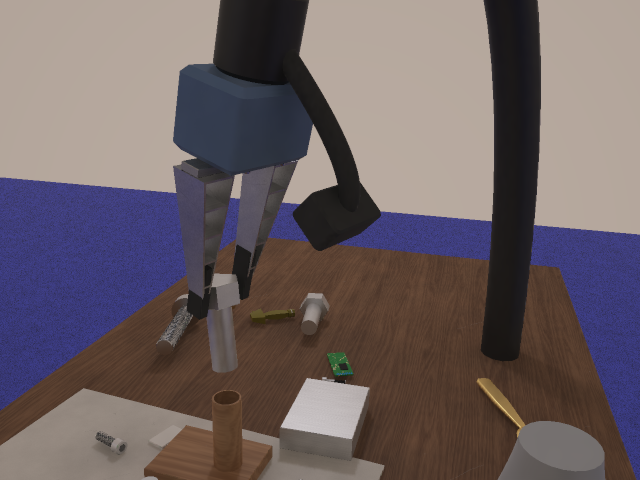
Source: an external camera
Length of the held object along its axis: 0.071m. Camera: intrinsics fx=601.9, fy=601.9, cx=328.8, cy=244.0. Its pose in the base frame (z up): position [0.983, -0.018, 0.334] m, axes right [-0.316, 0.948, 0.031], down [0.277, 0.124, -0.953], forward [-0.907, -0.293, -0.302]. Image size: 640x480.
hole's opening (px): [226, 397]
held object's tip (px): [225, 366]
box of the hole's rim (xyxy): [213, 390, 239, 404]
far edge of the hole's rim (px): [226, 390]
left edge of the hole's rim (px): [213, 398]
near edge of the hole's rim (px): [226, 404]
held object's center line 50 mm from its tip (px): [218, 306]
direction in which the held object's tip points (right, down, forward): [0.06, 0.97, 0.24]
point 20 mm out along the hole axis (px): [226, 375]
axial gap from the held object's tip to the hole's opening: 24.6 mm
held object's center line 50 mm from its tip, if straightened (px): [223, 308]
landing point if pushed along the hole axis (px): [225, 394]
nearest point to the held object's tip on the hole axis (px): [226, 369]
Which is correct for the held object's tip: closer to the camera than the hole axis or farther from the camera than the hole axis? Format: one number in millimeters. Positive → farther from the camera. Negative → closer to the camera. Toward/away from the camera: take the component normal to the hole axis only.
+4.5
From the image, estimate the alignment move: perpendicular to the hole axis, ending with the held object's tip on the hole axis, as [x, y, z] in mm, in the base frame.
[3.6, 2.7, 0.0]
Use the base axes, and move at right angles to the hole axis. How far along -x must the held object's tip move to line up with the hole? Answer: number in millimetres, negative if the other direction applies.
-3.6
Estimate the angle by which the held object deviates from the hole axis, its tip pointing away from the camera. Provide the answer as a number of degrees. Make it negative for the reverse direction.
-5
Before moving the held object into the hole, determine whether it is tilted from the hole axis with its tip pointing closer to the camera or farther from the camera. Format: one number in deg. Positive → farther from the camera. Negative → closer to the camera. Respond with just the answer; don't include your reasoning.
-5
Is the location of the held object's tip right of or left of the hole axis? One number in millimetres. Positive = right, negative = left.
-0.7
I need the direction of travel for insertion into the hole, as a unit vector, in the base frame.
[0.00, 0.00, -1.00]
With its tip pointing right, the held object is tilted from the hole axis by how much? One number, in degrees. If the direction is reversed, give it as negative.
+5
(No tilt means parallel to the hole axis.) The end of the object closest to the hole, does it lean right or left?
It leans right.
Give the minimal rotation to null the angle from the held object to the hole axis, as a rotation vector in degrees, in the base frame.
[-6, 2, 0]
